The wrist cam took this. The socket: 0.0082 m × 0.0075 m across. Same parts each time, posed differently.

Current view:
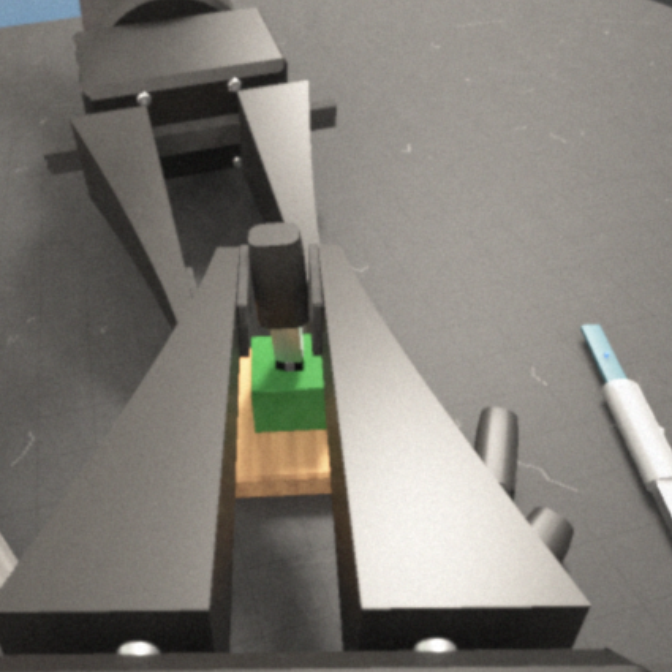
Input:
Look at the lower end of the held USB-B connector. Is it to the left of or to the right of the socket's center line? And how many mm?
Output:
0.0 mm

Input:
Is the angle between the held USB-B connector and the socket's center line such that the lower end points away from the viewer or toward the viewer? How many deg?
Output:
0 degrees

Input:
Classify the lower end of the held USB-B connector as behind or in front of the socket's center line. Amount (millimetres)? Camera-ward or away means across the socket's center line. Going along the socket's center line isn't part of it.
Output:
0.0 mm

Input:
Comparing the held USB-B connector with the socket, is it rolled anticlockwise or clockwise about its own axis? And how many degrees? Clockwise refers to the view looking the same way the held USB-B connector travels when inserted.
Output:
3 degrees clockwise

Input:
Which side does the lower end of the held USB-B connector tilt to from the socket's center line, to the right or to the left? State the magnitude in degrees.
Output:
3 degrees right
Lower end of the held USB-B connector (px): (289, 352)
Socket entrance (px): (289, 360)
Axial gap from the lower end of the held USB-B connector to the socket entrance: 2.9 mm

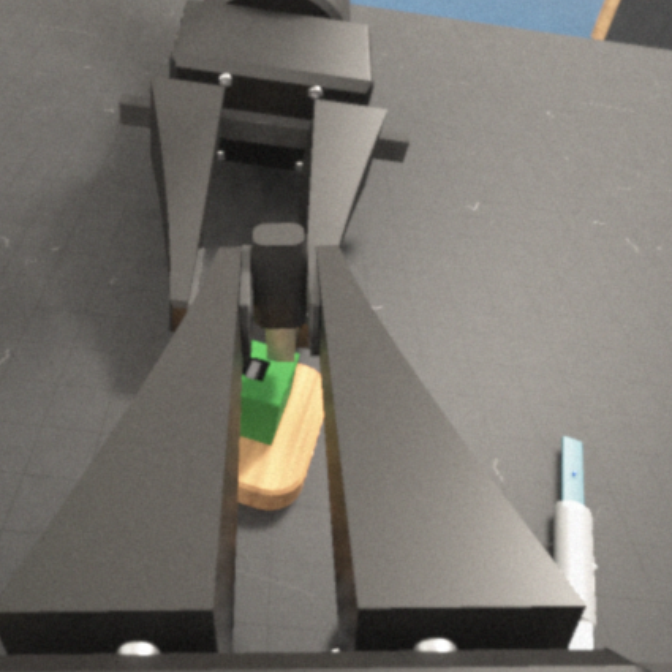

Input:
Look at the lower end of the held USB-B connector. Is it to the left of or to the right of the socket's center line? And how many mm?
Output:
6.3 mm right

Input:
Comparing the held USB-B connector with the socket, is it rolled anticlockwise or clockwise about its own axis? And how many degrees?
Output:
16 degrees anticlockwise

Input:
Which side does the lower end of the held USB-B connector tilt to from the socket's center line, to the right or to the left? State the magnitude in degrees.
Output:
9 degrees right
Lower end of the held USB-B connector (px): (280, 352)
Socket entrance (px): (253, 367)
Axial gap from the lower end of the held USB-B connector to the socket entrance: 6.7 mm

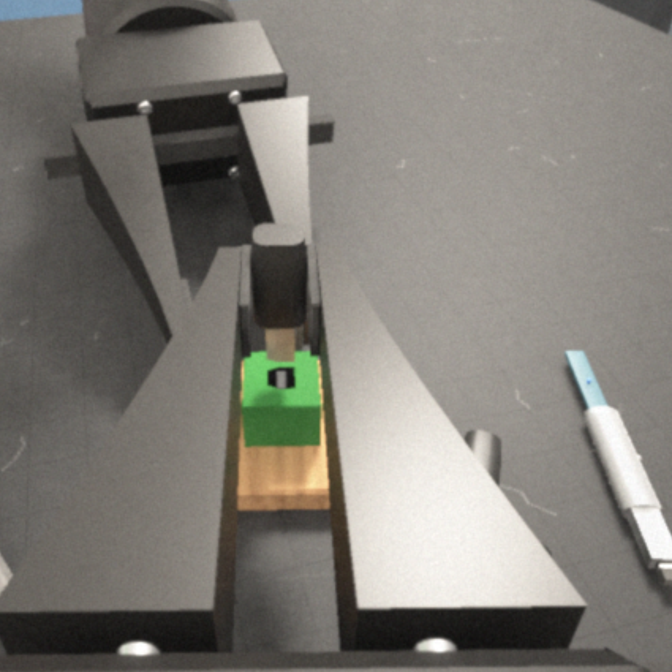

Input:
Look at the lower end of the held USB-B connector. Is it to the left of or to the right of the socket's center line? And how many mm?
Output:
0.0 mm

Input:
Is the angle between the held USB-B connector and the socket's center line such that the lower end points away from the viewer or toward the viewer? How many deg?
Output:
0 degrees

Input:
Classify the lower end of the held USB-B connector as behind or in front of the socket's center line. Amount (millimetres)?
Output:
0.0 mm

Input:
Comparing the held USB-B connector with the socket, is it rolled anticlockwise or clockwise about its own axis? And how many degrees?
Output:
0 degrees

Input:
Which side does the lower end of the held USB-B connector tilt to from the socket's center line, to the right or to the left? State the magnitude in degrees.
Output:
0 degrees
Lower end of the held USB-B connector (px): (280, 352)
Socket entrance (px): (281, 377)
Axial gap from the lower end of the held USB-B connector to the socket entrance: 9.0 mm

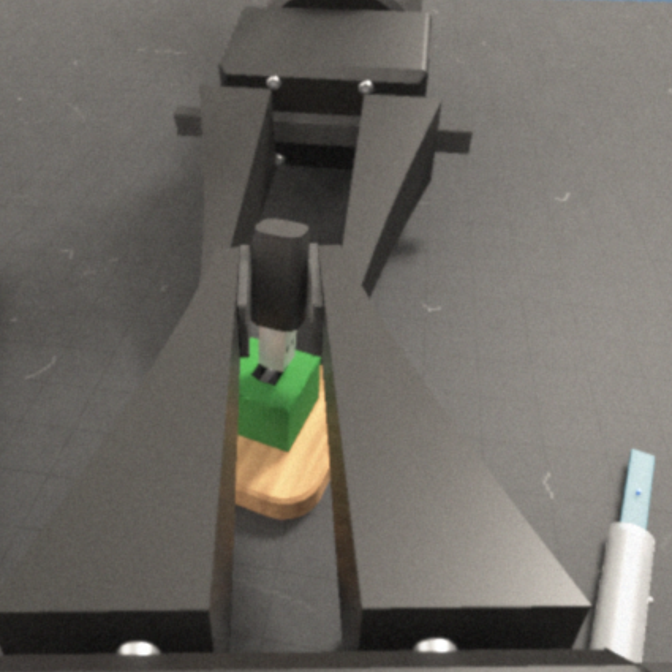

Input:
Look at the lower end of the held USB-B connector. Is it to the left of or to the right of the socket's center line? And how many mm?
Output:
1.8 mm right

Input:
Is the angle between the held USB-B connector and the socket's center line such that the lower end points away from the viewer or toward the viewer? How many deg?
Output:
10 degrees toward

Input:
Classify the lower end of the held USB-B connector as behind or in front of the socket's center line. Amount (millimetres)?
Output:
0.1 mm in front

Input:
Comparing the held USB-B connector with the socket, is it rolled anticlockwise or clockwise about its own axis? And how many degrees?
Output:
2 degrees anticlockwise

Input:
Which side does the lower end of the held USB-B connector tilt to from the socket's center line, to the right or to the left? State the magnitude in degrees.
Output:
4 degrees left
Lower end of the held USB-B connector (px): (275, 361)
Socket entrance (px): (268, 371)
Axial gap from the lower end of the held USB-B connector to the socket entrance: 3.6 mm

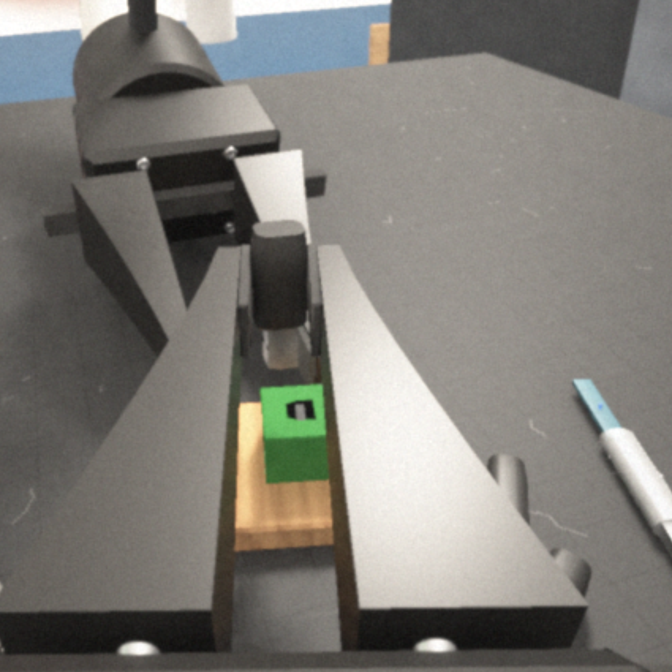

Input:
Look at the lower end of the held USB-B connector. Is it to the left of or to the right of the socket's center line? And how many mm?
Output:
5.1 mm left

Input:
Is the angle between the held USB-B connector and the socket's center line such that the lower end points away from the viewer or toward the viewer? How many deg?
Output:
2 degrees toward

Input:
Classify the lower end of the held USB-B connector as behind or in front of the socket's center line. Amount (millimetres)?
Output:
0.3 mm behind

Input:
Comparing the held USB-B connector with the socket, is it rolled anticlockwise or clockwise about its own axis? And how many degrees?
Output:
9 degrees anticlockwise

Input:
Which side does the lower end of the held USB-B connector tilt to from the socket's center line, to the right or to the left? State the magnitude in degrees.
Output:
1 degree left
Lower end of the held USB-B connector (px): (279, 360)
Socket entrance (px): (300, 409)
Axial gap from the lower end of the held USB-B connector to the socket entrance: 15.8 mm

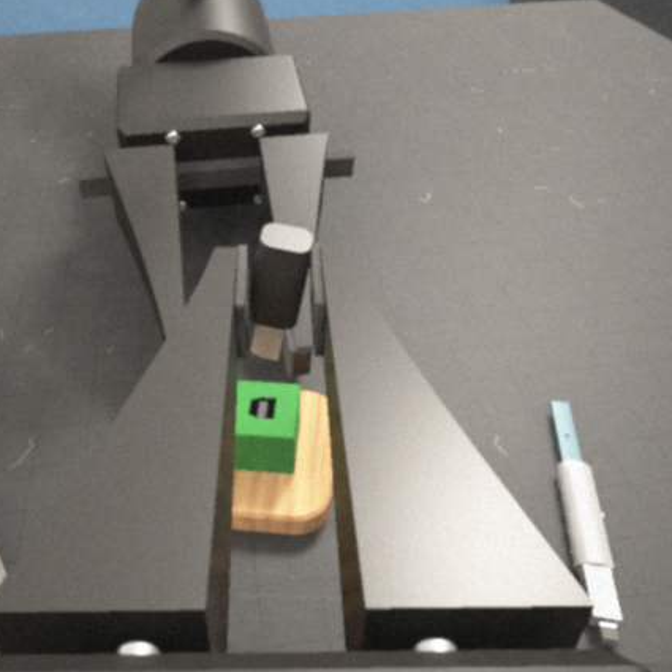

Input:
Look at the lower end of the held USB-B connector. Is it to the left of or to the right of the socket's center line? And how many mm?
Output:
1.7 mm right

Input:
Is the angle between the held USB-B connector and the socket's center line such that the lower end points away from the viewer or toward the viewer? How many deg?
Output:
4 degrees away

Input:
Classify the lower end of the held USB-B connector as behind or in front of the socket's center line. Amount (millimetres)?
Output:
3.5 mm in front

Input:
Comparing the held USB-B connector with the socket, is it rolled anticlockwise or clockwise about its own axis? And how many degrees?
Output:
2 degrees clockwise

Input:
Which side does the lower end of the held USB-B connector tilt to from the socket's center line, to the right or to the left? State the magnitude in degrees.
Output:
9 degrees left
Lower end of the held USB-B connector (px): (266, 347)
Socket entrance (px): (262, 407)
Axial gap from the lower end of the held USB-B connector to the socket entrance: 26.1 mm

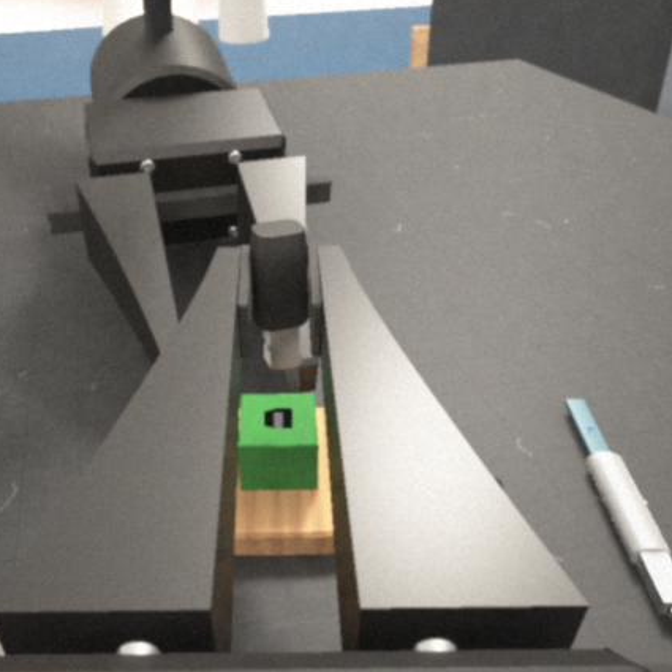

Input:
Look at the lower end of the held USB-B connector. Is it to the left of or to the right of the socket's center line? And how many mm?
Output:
1.1 mm right

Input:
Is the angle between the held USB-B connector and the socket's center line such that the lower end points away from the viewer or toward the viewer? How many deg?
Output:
3 degrees toward

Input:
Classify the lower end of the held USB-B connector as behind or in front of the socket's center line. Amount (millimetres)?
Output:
1.1 mm behind

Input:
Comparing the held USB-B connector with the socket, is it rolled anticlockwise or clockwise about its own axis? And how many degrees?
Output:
18 degrees anticlockwise

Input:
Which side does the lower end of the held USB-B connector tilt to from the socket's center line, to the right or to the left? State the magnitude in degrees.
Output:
0 degrees
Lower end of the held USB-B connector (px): (281, 361)
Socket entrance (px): (278, 418)
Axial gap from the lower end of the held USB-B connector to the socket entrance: 17.7 mm

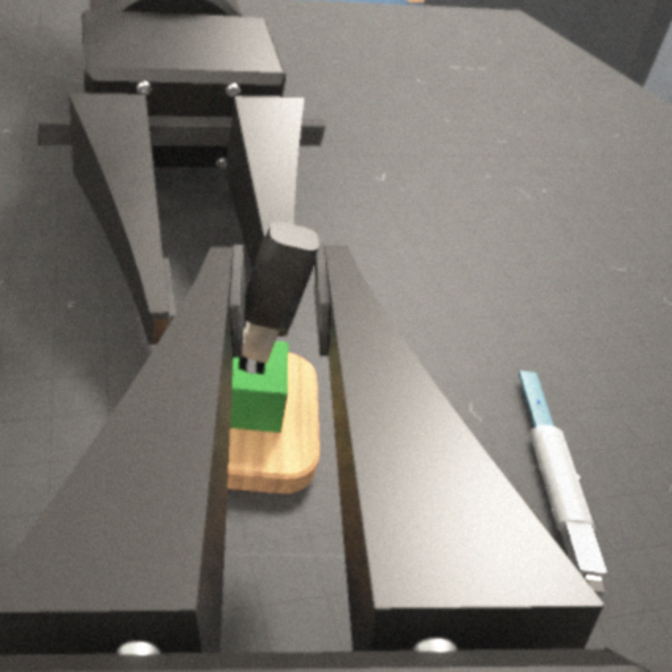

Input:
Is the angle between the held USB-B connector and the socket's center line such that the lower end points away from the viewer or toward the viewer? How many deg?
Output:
1 degree toward

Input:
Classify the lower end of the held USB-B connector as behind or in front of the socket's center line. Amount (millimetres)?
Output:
6.9 mm in front

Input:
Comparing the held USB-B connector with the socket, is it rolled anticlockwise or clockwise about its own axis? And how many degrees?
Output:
1 degree anticlockwise

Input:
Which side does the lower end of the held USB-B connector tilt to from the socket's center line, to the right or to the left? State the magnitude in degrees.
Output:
9 degrees left
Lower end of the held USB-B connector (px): (253, 350)
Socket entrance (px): (251, 363)
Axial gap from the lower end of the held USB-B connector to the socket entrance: 11.1 mm
